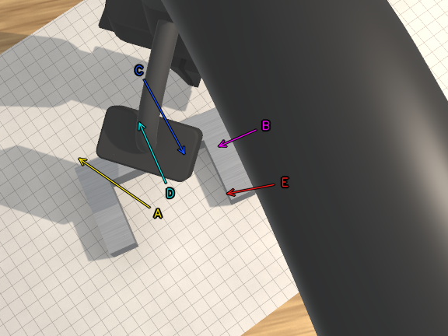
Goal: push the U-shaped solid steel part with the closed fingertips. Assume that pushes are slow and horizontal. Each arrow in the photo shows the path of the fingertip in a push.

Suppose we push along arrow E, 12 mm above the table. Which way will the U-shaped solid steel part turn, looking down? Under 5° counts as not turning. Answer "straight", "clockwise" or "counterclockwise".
clockwise
